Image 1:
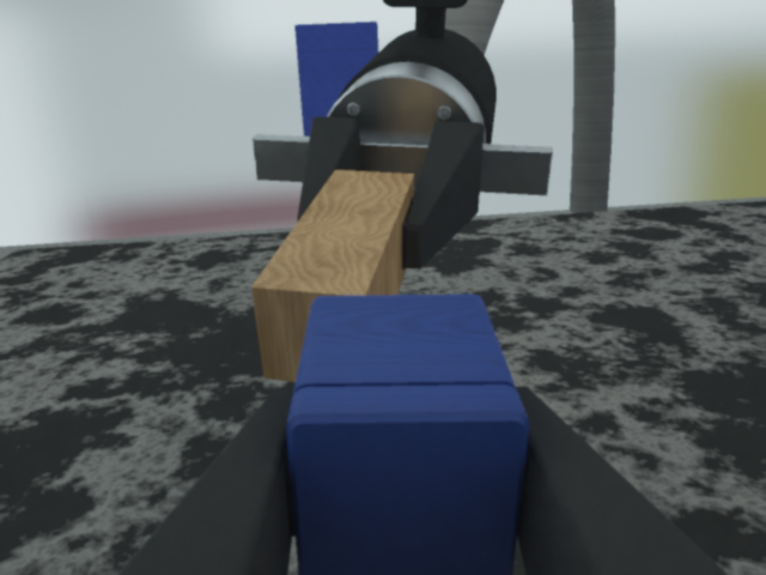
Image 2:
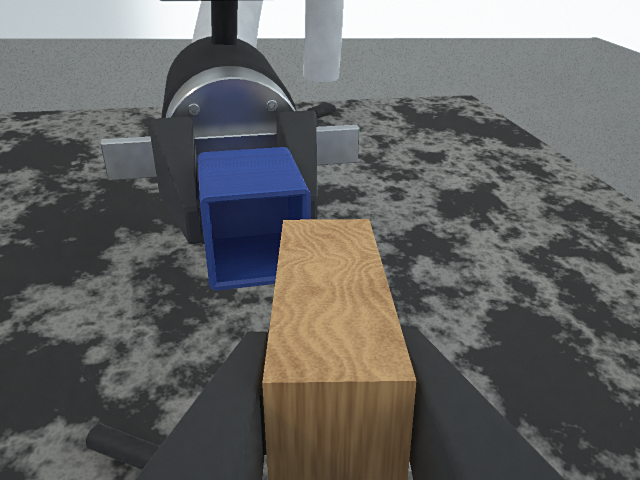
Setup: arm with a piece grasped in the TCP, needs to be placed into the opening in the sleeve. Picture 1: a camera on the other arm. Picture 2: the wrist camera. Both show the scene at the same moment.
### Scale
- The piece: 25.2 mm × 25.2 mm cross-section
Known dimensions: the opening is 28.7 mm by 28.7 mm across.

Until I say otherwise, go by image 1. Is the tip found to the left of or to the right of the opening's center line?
left
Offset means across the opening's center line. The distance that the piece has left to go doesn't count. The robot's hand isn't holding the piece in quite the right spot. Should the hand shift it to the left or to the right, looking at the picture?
It should shift it to the right.
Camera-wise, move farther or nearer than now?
Nearer
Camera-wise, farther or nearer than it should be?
Farther
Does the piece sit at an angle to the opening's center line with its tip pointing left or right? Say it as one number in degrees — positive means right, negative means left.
-11
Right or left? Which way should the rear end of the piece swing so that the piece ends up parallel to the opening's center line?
left
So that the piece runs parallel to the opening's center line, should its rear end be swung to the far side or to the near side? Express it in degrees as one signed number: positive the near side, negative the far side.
-8
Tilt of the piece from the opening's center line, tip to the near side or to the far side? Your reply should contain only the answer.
far side
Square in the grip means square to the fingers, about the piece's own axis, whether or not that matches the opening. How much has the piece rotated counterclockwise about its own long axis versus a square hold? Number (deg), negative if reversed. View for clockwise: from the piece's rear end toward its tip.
0
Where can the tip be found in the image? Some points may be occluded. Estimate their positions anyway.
[311, 340]
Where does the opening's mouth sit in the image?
[397, 370]
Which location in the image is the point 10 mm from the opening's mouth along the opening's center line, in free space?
[395, 345]
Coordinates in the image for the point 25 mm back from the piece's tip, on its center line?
[338, 284]
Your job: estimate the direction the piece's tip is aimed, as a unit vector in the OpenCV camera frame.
[-0.18, 0.50, -0.84]
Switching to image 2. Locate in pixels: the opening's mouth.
[258, 241]
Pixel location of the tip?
[326, 258]
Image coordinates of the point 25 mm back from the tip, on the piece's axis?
[329, 299]
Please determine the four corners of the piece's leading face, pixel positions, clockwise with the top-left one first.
[283, 219], [369, 219], [366, 294], [285, 295]
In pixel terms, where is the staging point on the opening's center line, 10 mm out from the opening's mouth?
[262, 258]
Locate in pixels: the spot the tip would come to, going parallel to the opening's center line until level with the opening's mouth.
[316, 236]
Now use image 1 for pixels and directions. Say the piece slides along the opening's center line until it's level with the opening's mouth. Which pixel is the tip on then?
[305, 372]
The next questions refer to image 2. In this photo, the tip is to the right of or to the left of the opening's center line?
right
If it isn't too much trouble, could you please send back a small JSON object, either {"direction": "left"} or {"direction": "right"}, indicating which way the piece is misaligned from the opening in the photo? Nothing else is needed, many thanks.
{"direction": "right"}
